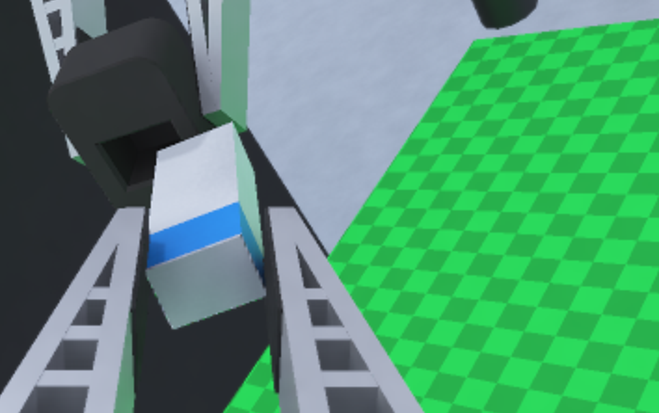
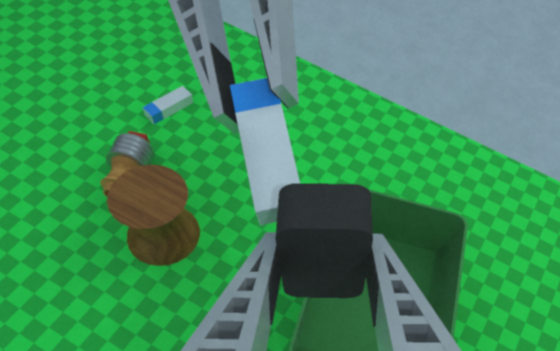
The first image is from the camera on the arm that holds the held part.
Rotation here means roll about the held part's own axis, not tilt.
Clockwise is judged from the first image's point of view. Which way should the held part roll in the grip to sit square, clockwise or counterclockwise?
Clockwise
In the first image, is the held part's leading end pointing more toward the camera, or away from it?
Away
